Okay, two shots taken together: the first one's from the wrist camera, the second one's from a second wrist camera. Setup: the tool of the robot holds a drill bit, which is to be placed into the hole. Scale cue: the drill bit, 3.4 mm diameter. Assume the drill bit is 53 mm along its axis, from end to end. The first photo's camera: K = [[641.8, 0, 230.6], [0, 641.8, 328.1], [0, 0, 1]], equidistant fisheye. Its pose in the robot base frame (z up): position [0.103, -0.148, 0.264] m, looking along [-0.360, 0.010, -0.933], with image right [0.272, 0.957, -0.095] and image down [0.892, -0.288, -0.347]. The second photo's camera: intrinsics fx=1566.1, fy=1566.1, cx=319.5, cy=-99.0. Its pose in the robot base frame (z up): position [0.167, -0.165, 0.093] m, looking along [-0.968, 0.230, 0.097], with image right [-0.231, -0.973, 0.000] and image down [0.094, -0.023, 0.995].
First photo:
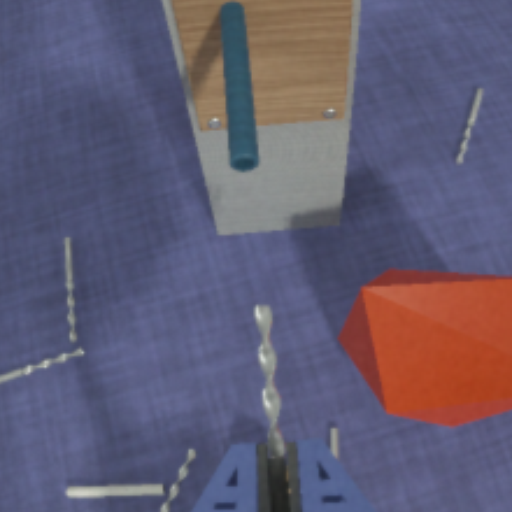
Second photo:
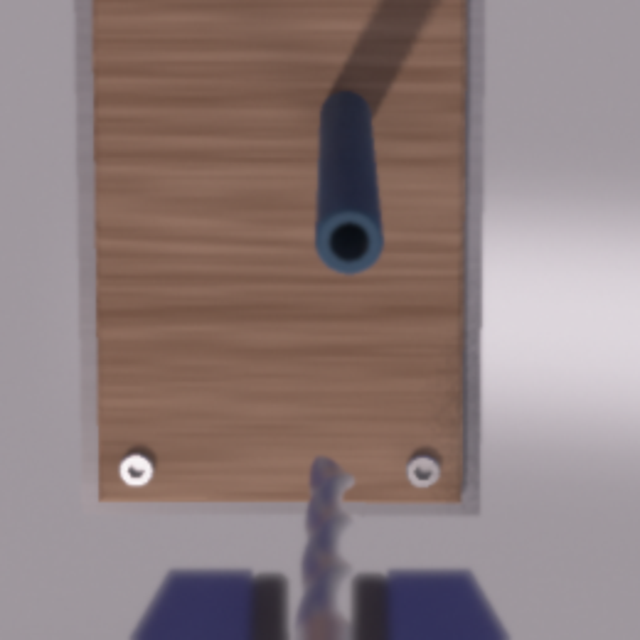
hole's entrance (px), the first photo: (244, 164)
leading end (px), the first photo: (262, 306)
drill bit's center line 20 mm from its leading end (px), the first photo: (272, 408)
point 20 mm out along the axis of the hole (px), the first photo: (250, 240)
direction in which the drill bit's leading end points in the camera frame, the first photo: [-0.08, -0.97, 0.23]
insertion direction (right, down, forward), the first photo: [-0.05, -0.93, 0.35]
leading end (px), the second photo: (332, 472)
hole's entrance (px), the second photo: (349, 242)
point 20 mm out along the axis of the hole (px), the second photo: (351, 313)
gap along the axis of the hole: 38 mm
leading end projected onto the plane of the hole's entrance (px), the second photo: (332, 298)
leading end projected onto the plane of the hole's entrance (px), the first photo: (250, 148)
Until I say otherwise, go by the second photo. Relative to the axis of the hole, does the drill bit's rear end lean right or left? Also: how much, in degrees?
left, 1°
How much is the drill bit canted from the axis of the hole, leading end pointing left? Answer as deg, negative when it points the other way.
-1
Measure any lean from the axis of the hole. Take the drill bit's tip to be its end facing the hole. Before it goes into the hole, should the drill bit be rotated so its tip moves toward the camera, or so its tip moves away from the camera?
It should be rotated so its tip moves toward the camera.
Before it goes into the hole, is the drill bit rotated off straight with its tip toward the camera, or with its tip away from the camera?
It's rotated with its tip away from the camera.
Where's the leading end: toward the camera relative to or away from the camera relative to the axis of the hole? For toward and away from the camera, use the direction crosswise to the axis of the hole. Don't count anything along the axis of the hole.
away
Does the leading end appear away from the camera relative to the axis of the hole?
yes
